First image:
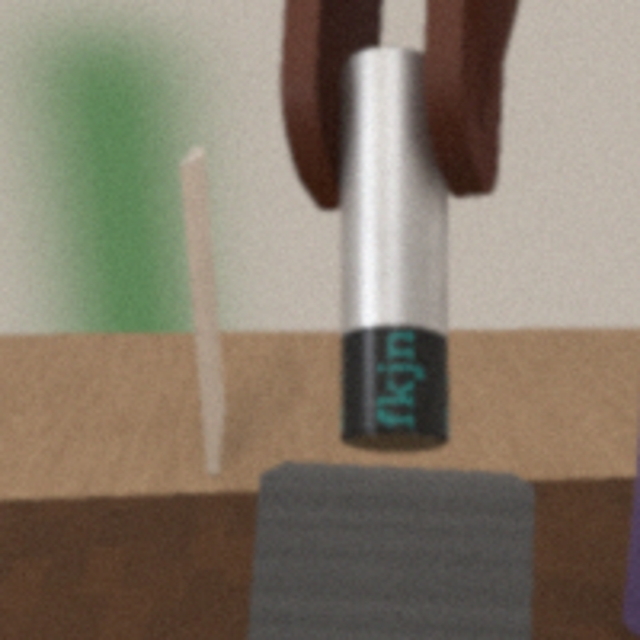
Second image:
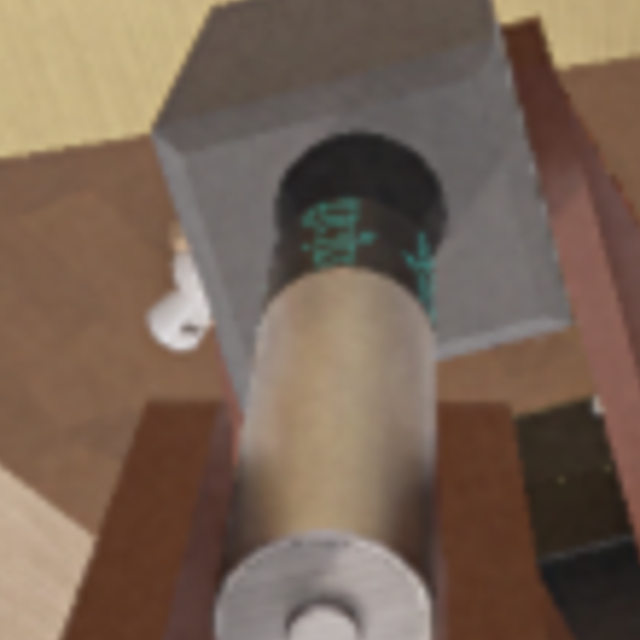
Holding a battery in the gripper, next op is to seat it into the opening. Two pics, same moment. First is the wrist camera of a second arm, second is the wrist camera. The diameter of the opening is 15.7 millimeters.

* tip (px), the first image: (395, 443)
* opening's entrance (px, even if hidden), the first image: (402, 498)
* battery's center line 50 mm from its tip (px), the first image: (394, 74)
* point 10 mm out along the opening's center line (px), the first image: (406, 427)
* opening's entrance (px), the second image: (360, 215)
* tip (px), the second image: (352, 269)
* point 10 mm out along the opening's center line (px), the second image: (357, 250)
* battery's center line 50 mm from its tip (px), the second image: (323, 626)
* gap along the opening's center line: 6.8 mm
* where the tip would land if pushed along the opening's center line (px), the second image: (354, 244)
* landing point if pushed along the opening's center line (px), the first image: (392, 493)

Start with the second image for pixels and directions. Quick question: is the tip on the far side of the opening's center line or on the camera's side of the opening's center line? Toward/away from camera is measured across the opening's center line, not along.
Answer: far side

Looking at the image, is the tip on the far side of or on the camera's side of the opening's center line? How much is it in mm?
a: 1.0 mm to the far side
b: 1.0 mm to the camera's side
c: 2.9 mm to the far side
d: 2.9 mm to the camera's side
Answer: c

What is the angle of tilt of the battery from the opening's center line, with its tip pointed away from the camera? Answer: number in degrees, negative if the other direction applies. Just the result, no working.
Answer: -8

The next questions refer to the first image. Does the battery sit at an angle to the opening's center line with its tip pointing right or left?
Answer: right
